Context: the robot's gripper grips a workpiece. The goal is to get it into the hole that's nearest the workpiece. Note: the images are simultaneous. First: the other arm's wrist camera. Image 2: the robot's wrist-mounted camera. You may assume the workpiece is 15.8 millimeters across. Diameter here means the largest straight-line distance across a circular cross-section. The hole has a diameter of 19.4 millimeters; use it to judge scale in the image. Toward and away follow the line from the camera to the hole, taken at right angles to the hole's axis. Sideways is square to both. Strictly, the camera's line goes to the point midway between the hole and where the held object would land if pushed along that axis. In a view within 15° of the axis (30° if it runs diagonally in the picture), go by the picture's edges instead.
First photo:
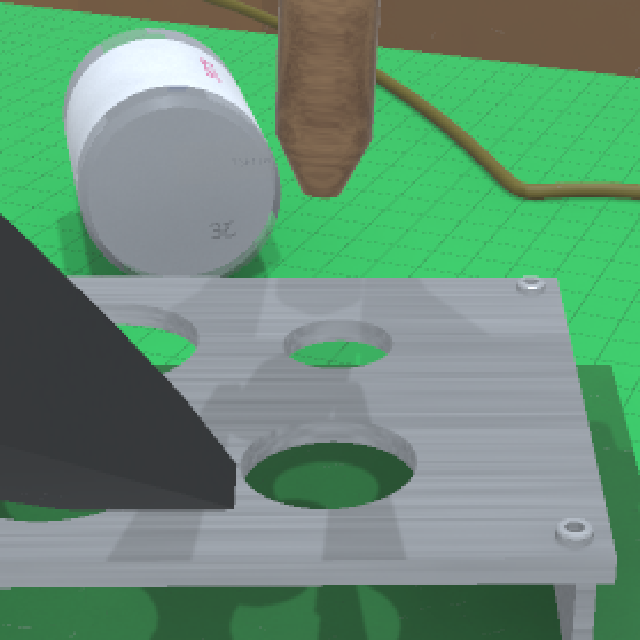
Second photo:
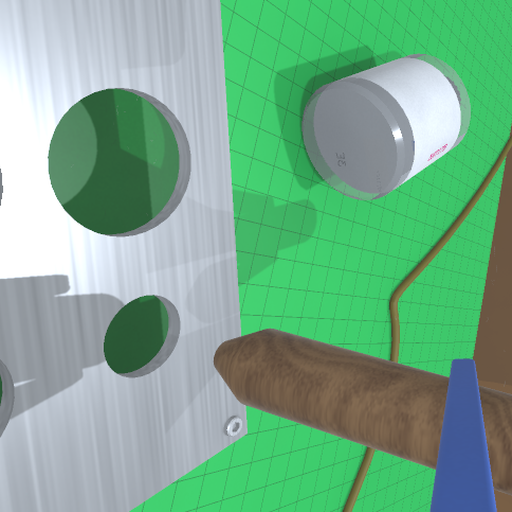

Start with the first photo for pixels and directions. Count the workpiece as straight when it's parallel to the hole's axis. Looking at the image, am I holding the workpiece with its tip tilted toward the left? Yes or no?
Yes

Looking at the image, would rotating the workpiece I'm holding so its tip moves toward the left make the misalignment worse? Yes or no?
Yes

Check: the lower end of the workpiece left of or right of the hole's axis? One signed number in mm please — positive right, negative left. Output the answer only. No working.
-1.9

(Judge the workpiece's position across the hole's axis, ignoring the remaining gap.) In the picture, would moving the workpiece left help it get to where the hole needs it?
No

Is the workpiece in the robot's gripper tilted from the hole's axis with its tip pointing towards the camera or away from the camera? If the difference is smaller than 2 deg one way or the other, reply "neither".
Towards

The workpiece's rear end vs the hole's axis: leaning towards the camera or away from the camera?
Away

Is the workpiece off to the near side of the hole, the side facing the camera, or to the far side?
near

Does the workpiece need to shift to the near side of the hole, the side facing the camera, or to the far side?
far
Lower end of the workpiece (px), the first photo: x=321, y=192
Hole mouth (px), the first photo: x=338, y=343
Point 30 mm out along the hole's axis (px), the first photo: x=332, y=178
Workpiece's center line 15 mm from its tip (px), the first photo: x=325, y=100
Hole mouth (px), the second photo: x=144, y=335
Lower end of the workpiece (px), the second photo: x=224, y=355
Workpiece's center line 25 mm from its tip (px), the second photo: x=324, y=385
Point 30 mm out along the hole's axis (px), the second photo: x=236, y=362
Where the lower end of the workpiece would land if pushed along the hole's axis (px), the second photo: x=138, y=330
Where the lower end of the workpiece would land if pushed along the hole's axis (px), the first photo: x=327, y=347

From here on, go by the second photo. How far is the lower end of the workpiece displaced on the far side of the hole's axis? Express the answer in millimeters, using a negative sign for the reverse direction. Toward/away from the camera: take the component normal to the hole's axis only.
-2.2

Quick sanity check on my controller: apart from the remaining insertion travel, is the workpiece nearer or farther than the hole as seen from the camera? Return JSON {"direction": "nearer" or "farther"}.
{"direction": "nearer"}
